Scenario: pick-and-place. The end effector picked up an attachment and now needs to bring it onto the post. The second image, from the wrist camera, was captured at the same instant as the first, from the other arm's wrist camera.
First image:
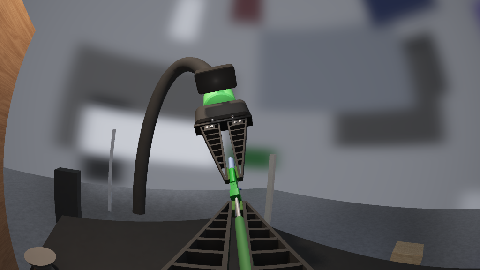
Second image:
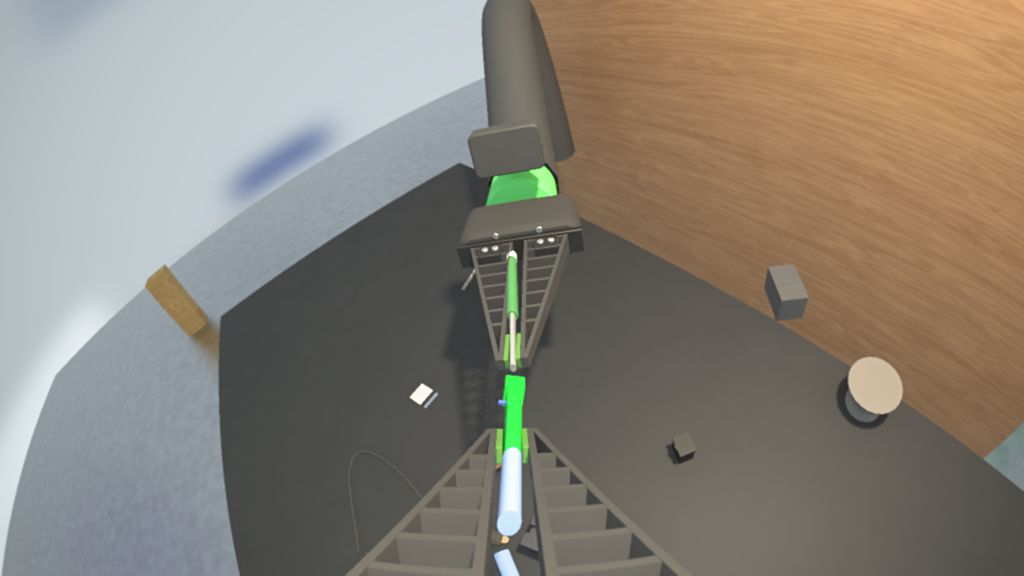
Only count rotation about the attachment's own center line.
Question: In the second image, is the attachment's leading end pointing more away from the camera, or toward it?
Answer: away
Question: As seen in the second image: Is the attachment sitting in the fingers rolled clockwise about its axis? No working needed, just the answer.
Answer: yes
